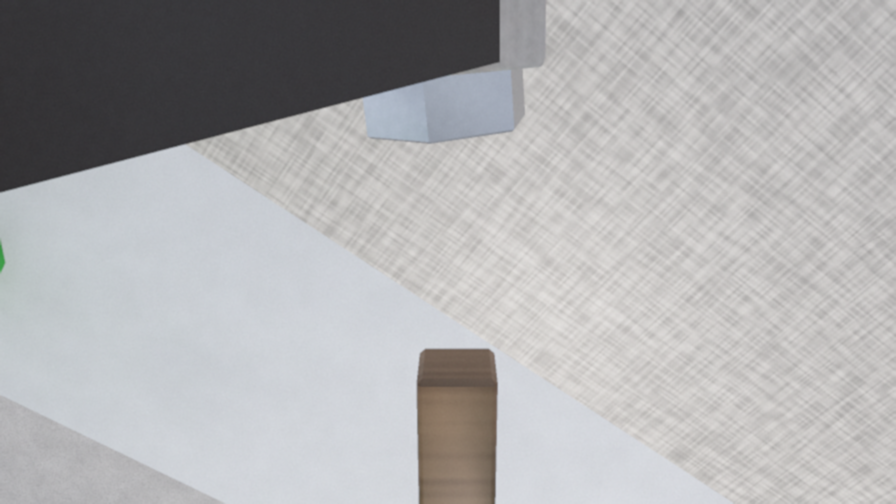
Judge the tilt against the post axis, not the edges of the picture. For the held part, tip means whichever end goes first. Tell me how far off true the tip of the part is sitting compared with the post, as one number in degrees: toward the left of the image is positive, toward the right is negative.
-5.0°
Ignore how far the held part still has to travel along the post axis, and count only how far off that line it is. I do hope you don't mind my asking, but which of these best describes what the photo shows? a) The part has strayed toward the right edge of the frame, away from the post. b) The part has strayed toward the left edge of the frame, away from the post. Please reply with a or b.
b
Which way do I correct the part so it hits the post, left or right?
right
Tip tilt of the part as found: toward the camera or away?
As found, the tip is tilted 1.6° away from the camera.
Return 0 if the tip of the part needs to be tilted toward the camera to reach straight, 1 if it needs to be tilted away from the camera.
0
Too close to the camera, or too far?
Too far.
